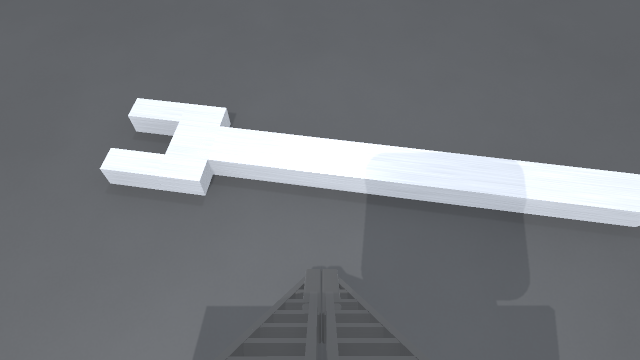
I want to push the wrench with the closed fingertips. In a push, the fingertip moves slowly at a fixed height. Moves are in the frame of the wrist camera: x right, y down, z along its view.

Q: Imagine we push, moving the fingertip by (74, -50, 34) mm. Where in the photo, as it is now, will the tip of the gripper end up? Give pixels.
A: (506, 137)

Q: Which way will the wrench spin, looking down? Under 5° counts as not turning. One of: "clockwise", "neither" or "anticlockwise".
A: anticlockwise
